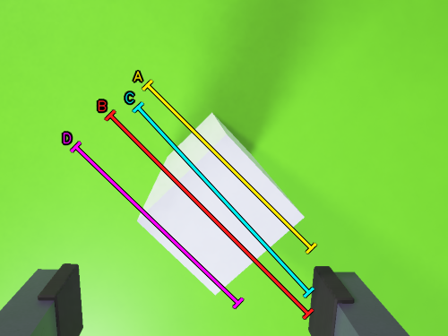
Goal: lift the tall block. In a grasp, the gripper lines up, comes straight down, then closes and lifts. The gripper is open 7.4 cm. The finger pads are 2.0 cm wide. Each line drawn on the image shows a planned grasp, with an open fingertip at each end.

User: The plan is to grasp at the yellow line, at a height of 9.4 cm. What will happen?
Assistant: It's held firmly, and lifts cleanly.
